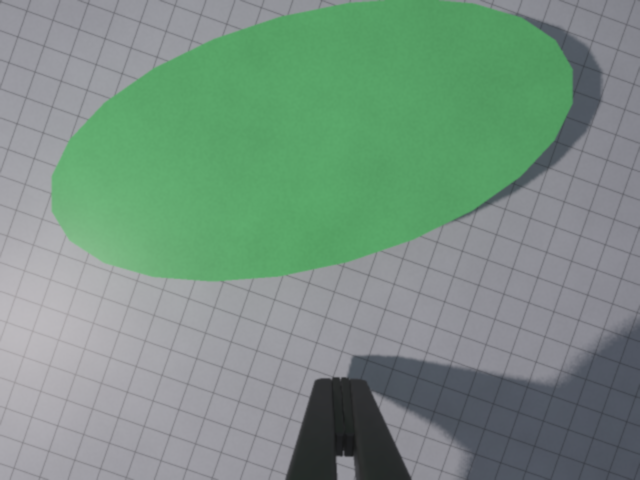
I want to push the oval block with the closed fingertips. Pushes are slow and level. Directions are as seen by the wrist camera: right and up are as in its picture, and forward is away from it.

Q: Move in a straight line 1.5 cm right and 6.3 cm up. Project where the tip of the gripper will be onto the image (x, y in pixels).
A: (393, 169)

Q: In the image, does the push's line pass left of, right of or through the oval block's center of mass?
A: Right of it

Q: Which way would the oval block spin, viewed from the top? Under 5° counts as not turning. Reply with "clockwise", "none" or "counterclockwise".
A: counterclockwise
